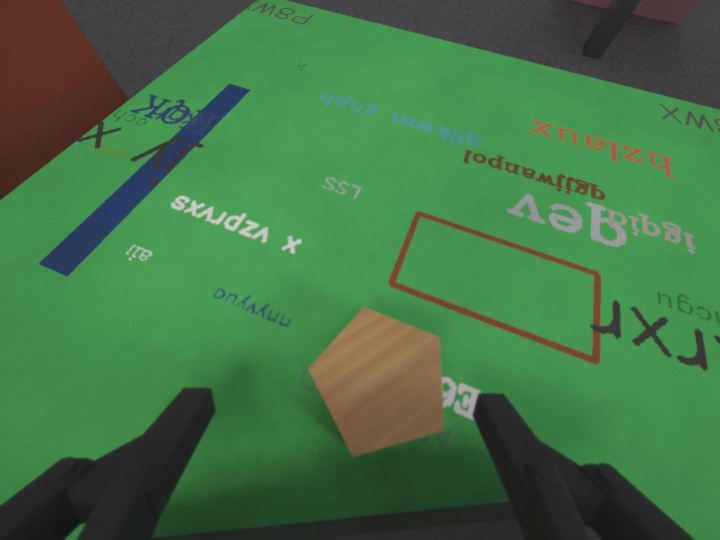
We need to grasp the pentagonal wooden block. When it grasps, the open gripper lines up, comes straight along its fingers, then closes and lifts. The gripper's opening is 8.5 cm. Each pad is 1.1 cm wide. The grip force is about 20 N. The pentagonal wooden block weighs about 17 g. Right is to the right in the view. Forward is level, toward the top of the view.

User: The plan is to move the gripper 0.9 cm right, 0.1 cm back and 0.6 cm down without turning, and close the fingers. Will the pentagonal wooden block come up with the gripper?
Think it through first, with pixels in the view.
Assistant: Open fingertips: [247, 403] and [494, 407]
Their height above the table: 1.0 cm
Way in: clear.
The fingers overlap it by 1.7 cm from their tips.
Width at the pads: 3.8 cm
Once gripped, the pads press on it about 20° from head-on.
Weight: about 17 g
Center of mass: [378, 379]
The pads can hold that.
Answer: Yes

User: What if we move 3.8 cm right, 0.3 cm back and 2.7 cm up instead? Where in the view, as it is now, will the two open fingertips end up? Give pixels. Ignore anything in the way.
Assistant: [326, 410] and [671, 416]

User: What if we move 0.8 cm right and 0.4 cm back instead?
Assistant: [237, 415] and [502, 420]

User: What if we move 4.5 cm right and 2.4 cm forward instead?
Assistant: [353, 329] and [581, 335]
